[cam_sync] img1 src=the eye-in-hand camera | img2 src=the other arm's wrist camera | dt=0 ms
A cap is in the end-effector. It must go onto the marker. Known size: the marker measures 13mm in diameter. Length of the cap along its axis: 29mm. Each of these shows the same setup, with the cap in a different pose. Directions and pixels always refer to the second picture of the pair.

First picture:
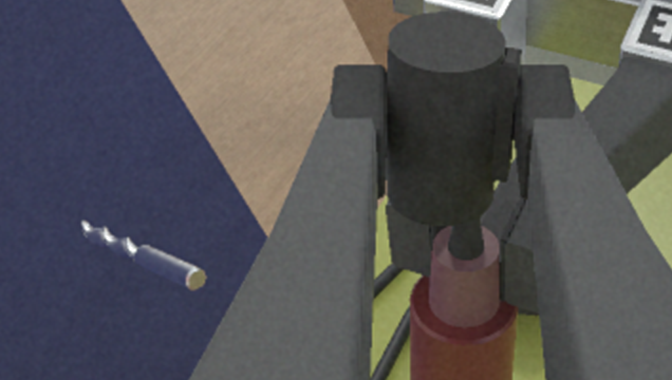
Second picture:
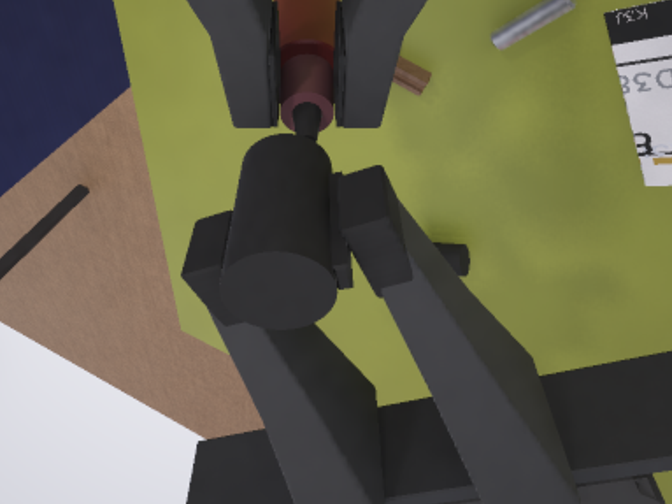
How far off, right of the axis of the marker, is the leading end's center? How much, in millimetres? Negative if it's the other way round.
-3.9
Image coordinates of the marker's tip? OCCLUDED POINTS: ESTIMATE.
(307, 142)

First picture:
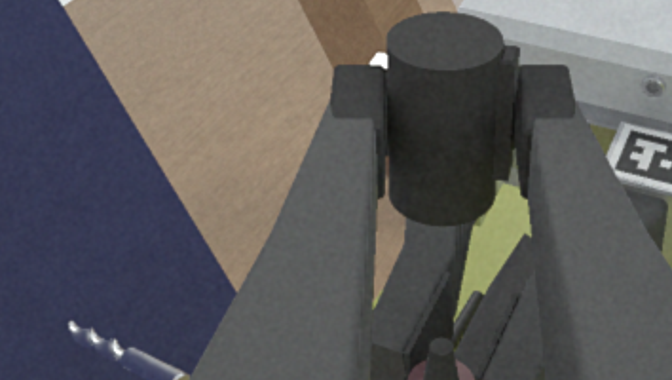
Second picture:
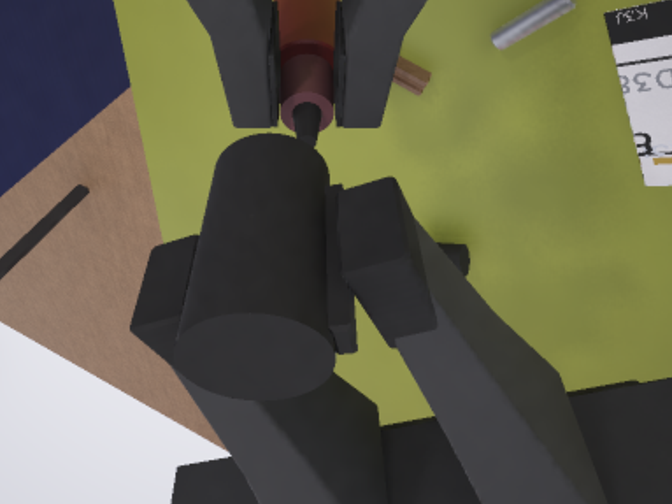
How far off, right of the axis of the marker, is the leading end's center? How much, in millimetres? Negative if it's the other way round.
-5.9
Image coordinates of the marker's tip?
(307, 142)

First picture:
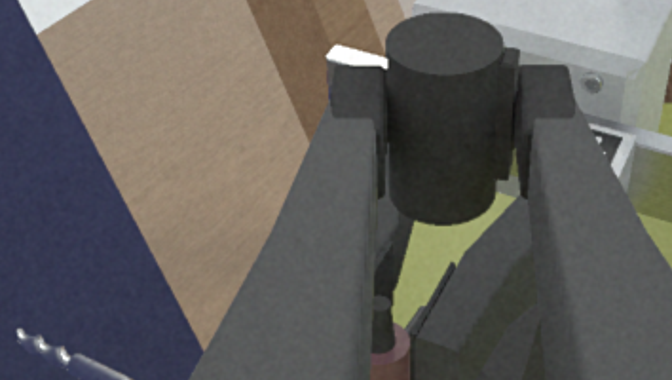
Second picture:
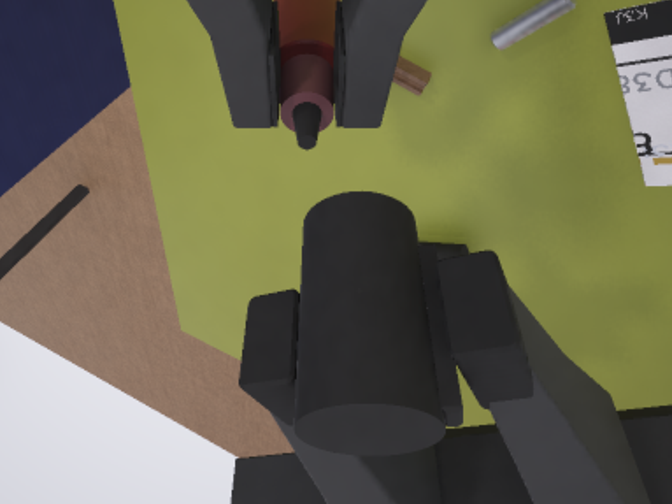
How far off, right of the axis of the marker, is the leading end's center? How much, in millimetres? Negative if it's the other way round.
8.6
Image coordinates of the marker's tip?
(307, 142)
